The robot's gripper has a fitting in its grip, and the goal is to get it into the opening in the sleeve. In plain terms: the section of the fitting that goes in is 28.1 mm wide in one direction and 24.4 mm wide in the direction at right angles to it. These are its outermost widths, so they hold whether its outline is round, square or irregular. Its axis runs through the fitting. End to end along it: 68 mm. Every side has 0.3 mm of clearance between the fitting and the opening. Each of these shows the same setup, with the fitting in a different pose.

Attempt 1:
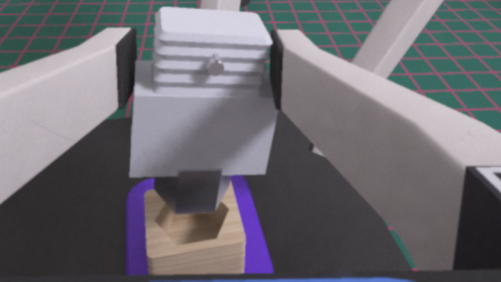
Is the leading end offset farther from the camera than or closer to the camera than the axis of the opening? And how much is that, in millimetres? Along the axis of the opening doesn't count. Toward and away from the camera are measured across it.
0 mm

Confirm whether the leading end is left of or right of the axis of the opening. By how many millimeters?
0 mm
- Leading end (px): [191, 189]
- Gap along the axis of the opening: 13 mm

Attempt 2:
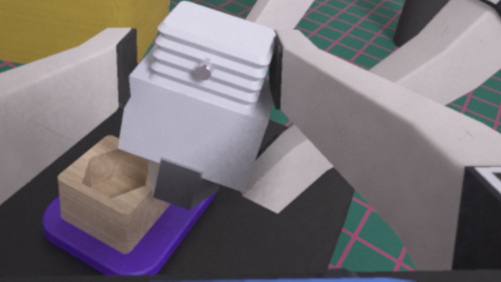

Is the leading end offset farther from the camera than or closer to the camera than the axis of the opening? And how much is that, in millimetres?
18 mm closer

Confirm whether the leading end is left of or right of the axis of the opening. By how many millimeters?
25 mm right
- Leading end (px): [182, 181]
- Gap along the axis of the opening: 12 mm

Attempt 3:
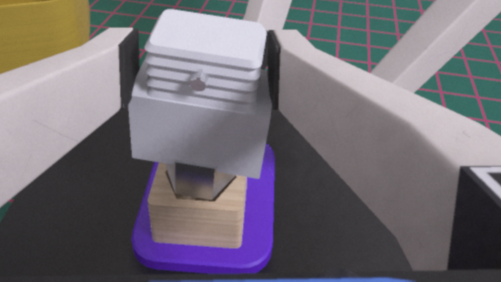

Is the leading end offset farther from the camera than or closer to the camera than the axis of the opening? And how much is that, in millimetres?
0 mm

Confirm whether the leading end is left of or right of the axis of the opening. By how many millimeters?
0 mm
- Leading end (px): [200, 171]
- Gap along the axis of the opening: 2 mm

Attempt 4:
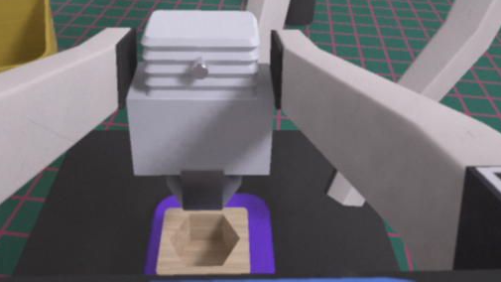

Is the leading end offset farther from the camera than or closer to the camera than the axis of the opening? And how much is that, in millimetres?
0 mm

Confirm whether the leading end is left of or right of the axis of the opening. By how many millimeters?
0 mm
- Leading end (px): [204, 186]
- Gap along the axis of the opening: 29 mm

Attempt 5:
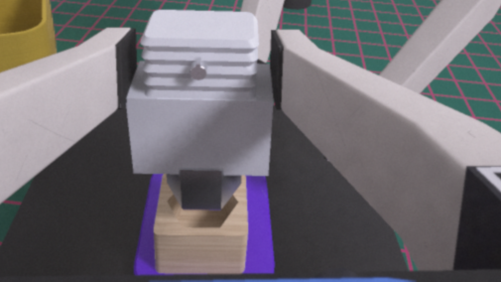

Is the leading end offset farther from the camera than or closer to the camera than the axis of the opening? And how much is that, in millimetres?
5 mm closer

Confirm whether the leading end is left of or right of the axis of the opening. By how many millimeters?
0 mm
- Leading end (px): [204, 185]
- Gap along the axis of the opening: 14 mm

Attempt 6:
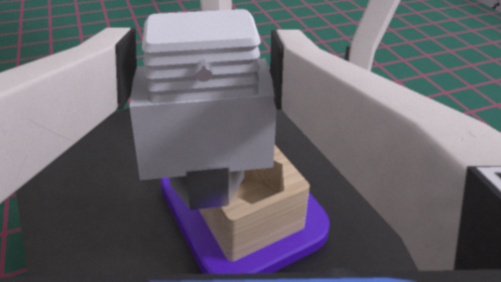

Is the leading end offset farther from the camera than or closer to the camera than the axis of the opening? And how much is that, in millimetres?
7 mm closer

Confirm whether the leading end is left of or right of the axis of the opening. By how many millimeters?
17 mm left
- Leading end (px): [207, 183]
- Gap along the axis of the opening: 2 mm

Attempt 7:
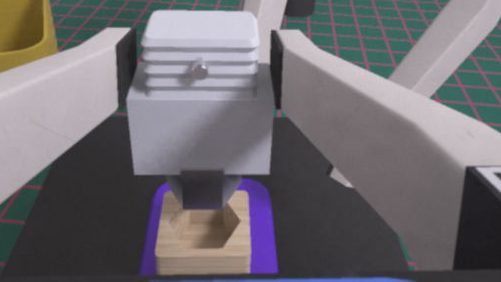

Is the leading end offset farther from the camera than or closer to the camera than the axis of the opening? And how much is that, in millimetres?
0 mm

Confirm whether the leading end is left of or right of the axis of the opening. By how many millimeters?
0 mm
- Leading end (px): [204, 185]
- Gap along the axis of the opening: 19 mm

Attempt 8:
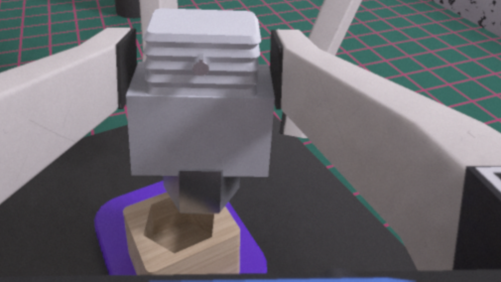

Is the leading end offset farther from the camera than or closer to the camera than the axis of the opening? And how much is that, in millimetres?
3 mm farther

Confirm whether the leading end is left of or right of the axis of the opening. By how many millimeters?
8 mm right
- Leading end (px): [201, 189]
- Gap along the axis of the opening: 11 mm
